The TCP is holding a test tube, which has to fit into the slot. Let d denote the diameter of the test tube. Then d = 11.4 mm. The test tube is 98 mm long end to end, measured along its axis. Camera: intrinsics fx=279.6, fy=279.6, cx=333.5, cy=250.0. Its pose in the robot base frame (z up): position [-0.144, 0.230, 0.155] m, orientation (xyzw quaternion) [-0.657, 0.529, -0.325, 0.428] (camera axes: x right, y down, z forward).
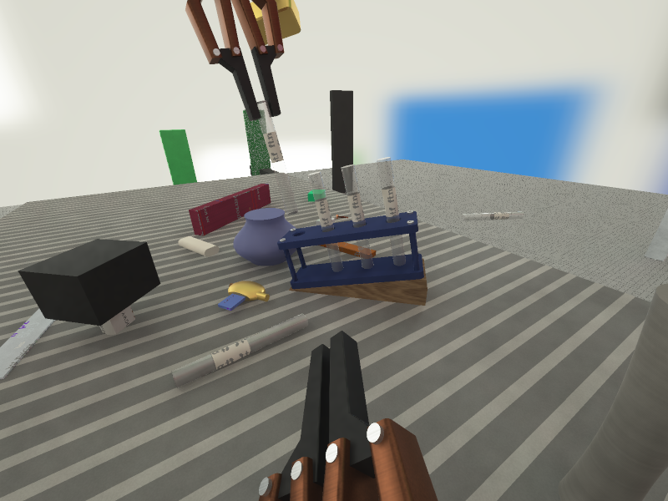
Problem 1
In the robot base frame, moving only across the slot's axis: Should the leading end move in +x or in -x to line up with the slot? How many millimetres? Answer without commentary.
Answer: 0.0 mm
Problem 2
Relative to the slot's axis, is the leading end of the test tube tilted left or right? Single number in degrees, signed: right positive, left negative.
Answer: 0
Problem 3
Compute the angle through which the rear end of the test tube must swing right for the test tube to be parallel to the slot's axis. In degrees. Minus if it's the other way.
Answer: 0
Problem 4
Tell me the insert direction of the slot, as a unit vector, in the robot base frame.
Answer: [0.00, -0.20, -0.98]
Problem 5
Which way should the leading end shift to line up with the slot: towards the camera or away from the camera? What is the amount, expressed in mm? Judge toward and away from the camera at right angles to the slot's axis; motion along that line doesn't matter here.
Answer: Hard to tell from this view: somewhere between 9.0 mm towards and 6.0 mm away. A closer look or another angle would help.
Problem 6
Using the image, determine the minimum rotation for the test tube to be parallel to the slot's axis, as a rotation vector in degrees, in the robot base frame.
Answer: [0, 0, 0]
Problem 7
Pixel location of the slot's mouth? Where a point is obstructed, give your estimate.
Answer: (298, 233)
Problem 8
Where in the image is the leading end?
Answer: (292, 213)
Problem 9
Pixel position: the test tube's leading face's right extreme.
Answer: (298, 211)
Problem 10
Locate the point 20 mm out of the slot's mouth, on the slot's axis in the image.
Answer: (293, 214)
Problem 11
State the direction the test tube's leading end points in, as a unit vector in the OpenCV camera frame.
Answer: [0.22, 0.90, 0.37]
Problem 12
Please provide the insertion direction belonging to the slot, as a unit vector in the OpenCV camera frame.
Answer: [0.22, 0.90, 0.37]
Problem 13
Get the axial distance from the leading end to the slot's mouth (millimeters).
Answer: 21.5
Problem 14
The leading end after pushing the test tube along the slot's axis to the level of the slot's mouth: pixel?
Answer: (298, 233)
